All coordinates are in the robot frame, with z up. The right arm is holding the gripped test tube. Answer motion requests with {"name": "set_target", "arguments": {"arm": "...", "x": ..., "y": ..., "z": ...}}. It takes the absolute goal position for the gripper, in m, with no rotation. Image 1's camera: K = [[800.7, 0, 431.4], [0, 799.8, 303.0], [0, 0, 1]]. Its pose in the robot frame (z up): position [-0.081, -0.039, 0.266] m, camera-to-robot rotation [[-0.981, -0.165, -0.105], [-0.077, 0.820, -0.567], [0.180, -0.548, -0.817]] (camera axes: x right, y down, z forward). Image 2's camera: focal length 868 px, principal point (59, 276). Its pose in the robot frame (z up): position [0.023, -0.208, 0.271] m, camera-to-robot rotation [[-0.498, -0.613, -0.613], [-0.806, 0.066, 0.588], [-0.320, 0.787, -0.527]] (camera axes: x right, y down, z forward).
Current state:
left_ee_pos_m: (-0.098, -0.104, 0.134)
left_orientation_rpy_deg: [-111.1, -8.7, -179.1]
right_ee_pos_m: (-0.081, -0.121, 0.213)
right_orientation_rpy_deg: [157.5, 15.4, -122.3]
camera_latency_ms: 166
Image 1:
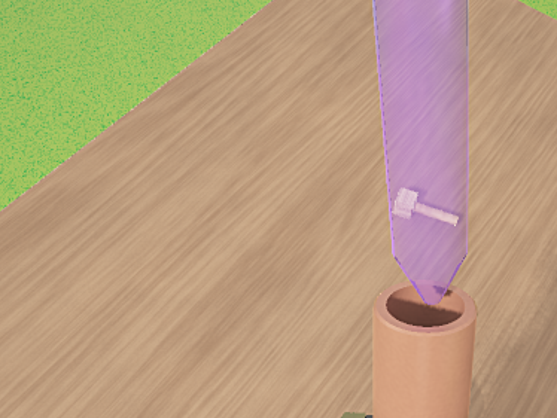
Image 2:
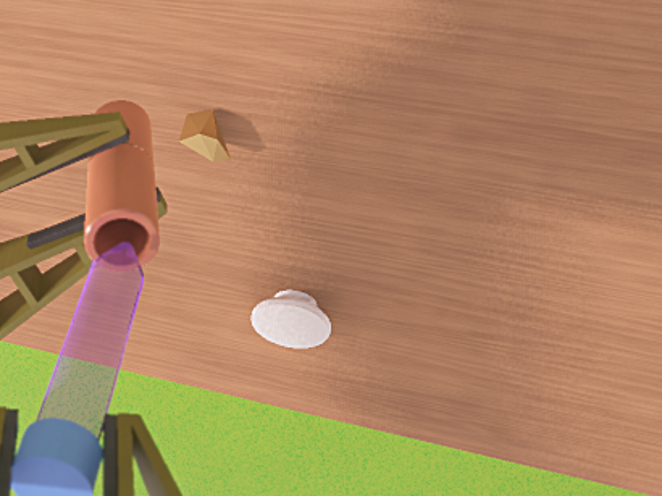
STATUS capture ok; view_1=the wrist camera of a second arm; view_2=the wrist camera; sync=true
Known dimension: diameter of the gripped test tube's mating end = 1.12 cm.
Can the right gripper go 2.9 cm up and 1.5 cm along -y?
{"name": "set_target", "arguments": {"arm": "right", "x": -0.081, "y": -0.136, "z": 0.242}}
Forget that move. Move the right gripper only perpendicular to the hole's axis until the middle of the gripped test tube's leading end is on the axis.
{"name": "set_target", "arguments": {"arm": "right", "x": -0.080, "y": -0.121, "z": 0.213}}
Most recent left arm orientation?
[-111.1, -8.7, -179.1]
